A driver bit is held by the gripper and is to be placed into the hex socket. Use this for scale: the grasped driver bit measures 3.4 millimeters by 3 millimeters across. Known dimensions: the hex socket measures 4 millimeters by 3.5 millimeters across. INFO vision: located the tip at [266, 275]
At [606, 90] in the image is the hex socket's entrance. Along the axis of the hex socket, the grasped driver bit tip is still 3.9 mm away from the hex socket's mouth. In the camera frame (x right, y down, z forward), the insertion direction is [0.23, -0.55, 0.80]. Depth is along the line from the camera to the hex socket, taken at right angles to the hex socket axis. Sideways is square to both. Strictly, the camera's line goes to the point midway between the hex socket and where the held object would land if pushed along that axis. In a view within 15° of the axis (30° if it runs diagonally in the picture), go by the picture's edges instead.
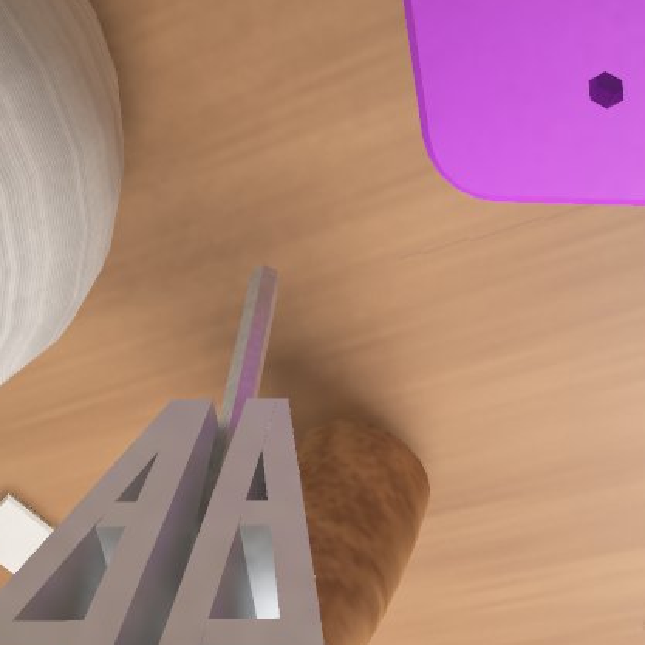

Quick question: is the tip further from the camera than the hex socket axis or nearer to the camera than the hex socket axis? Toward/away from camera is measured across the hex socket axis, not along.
further

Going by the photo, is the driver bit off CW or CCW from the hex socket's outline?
It's off 6° CW.

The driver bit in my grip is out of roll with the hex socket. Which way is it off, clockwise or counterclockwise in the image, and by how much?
Clockwise, by 6°.

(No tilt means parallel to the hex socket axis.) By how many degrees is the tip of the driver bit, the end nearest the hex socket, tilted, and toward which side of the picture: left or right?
17° to the left
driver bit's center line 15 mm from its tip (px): [248, 361]
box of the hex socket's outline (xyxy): [588, 72, 623, 107]
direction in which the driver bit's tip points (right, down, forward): [-0.03, -0.66, 0.75]
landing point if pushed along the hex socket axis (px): [279, 259]
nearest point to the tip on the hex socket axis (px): [599, 104]
